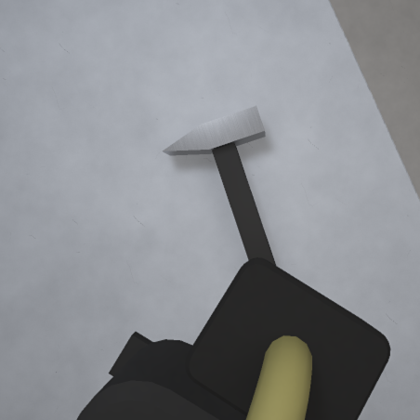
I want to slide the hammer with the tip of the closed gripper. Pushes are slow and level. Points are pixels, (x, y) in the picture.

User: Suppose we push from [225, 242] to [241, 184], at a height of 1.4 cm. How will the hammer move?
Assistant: It slides, and turns counterclockwise by about 25° (seen from above).
